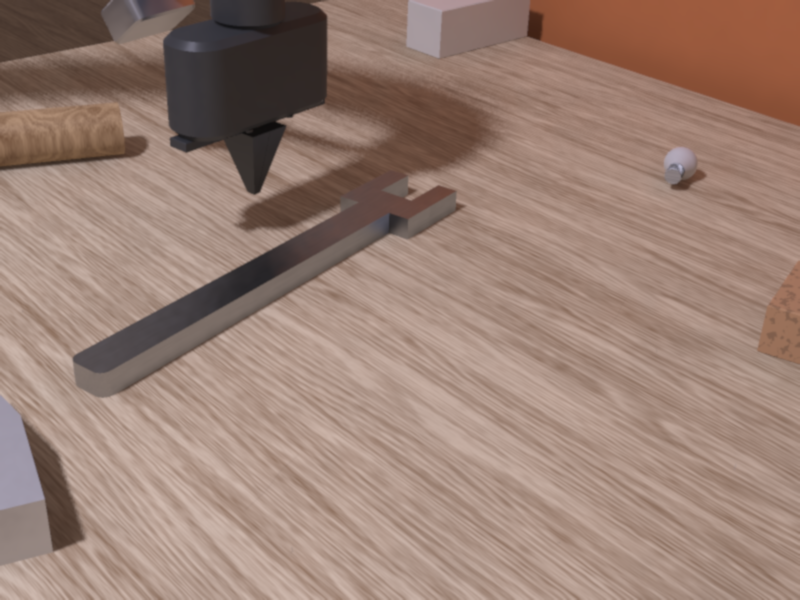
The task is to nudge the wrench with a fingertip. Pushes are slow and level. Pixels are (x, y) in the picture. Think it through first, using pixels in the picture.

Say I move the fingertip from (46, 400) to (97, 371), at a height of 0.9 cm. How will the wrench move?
Center of mass: (296, 261)
Looking along the push, its line passes 0.1 cm right of the center of mass.
That leaves almost no lever to turn it.
Answer: It slides along with almost no turn.
